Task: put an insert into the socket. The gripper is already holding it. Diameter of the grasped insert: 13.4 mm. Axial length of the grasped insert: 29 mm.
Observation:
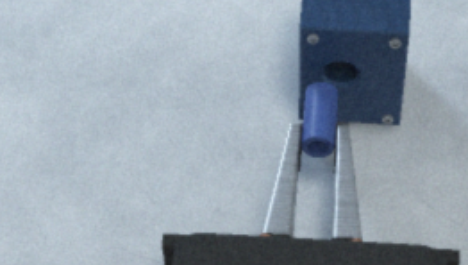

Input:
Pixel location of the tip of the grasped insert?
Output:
(321, 93)
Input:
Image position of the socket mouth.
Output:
(340, 74)
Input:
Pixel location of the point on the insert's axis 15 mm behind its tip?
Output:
(319, 120)
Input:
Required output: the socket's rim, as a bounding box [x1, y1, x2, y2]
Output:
[323, 63, 357, 85]
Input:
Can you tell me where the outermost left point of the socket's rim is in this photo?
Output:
(323, 73)
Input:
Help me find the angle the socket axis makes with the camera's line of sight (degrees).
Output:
50.6
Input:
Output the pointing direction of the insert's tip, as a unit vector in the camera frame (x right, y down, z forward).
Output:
[0.06, -0.78, 0.62]
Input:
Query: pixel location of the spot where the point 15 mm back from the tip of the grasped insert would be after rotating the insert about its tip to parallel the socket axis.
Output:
(319, 122)
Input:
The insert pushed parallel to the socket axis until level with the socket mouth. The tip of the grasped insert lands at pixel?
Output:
(322, 81)
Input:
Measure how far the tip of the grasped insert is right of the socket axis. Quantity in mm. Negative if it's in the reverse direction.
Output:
-7.2
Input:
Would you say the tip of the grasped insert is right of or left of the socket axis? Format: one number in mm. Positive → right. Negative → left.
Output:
-7.2
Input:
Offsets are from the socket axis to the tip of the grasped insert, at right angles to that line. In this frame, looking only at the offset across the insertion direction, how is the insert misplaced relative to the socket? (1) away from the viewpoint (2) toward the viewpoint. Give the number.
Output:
1
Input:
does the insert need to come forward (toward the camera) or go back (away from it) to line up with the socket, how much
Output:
forward, 5.3 mm
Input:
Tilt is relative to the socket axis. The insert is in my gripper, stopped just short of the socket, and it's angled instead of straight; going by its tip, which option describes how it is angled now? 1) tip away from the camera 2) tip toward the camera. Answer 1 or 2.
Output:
1
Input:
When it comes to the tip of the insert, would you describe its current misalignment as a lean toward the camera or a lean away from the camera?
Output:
Away
